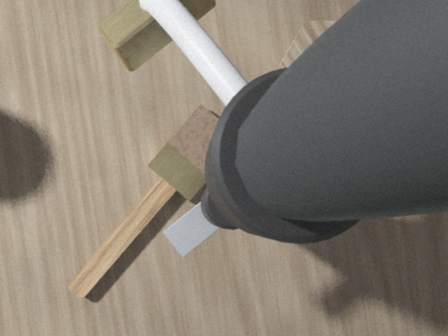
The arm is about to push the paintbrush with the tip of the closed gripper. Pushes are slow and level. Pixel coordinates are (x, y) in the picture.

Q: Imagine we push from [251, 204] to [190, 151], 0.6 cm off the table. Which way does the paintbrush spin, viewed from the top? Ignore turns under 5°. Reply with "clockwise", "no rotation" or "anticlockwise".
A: anticlockwise
